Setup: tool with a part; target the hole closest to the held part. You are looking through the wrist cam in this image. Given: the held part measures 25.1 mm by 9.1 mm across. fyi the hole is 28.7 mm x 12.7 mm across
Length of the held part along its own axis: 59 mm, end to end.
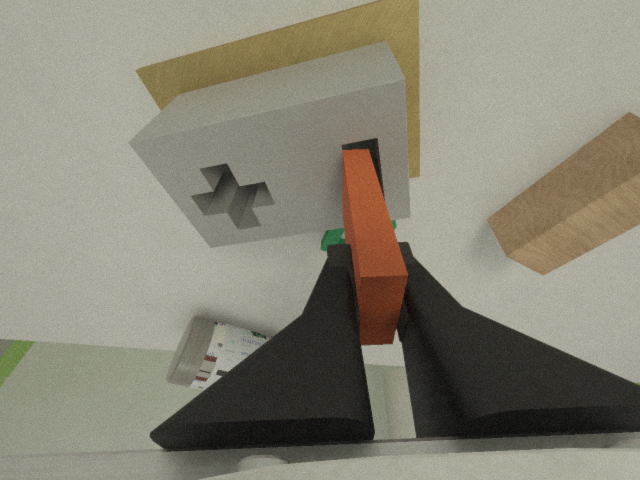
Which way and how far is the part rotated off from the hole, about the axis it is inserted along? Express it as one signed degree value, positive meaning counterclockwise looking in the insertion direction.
-11°

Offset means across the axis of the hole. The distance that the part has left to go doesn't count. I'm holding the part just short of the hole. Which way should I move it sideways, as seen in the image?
Right.

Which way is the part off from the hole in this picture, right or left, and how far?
Left, 4.2 mm

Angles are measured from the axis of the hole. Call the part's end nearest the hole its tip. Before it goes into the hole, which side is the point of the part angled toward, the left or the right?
It's angled toward the left.

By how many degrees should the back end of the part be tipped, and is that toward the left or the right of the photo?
3°, toward the left.

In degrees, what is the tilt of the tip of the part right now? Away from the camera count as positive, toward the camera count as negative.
+5°
